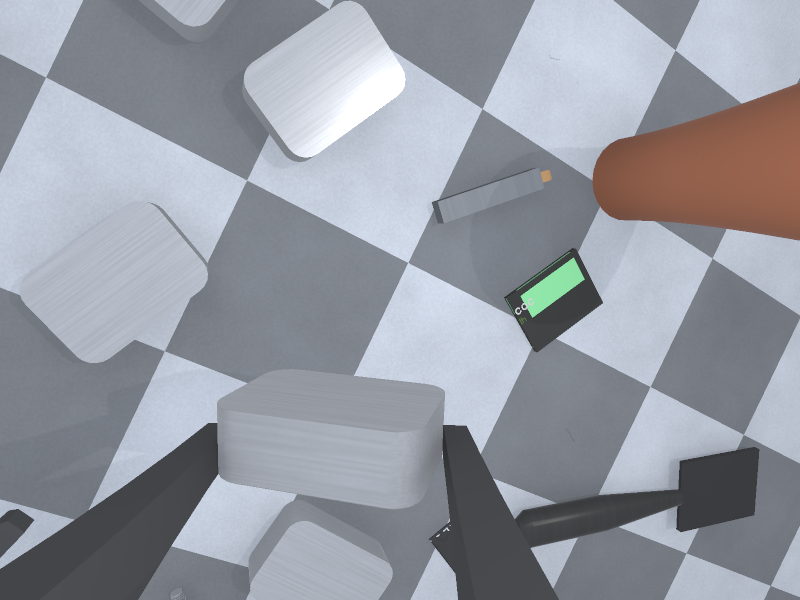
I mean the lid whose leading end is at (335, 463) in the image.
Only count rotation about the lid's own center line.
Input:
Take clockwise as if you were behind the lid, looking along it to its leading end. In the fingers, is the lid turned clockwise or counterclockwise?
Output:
Clockwise
